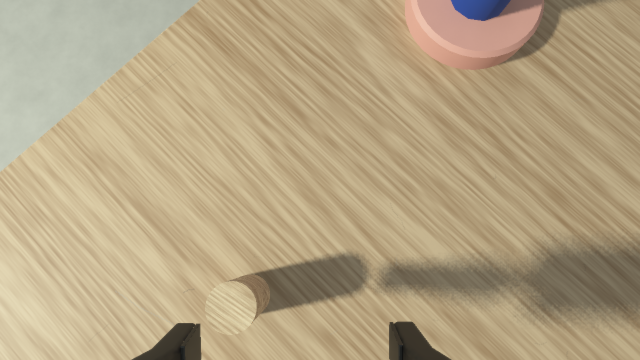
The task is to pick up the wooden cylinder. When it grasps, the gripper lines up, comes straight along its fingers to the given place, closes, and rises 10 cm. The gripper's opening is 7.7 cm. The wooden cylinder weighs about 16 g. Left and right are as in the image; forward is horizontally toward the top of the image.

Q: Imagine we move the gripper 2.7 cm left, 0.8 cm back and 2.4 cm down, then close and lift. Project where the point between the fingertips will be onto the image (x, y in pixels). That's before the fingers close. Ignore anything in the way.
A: (241, 345)

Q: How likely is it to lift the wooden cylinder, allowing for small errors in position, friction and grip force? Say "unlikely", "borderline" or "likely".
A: unlikely

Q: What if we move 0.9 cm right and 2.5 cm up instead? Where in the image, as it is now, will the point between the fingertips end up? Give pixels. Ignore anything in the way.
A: (316, 356)

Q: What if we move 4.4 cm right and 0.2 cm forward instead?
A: (403, 336)
